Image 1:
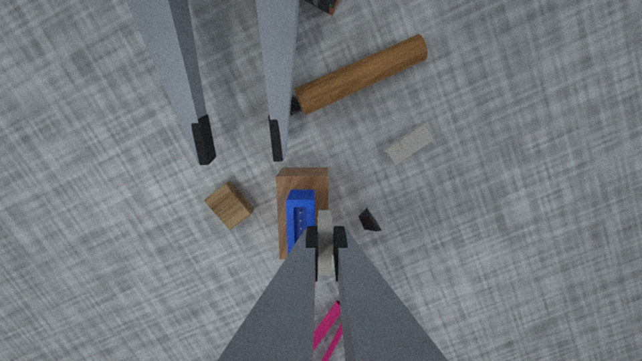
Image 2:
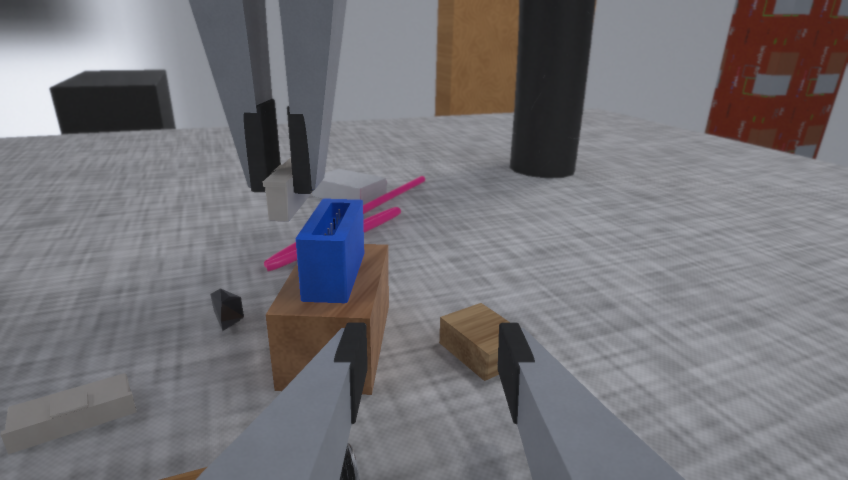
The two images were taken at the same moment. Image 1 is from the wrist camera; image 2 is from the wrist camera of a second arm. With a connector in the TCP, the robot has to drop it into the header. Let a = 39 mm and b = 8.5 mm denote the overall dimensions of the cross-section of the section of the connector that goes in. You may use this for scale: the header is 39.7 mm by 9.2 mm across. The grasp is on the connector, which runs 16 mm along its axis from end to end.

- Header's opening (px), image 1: (300, 233)
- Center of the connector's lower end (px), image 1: (324, 236)
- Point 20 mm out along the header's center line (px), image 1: (298, 246)
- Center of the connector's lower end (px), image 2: (292, 205)
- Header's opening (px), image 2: (332, 217)
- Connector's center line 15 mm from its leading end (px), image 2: (289, 171)
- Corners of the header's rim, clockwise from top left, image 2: (331, 202), (350, 202), (333, 235), (311, 234)
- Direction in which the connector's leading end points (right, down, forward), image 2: [-0.02, 0.92, 0.39]
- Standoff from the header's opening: 5.0 mm
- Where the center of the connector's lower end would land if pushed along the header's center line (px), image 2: (293, 216)
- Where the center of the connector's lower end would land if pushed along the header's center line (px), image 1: (324, 233)

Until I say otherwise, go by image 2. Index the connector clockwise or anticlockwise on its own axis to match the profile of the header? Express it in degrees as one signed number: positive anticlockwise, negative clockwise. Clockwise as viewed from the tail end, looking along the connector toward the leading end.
0

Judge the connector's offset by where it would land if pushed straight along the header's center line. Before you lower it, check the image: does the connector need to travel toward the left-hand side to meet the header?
No

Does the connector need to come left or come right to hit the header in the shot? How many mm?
Right, 16.4 mm

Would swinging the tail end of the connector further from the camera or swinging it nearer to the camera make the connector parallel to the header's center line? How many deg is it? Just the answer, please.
0°

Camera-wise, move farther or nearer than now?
Nearer

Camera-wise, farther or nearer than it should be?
Farther
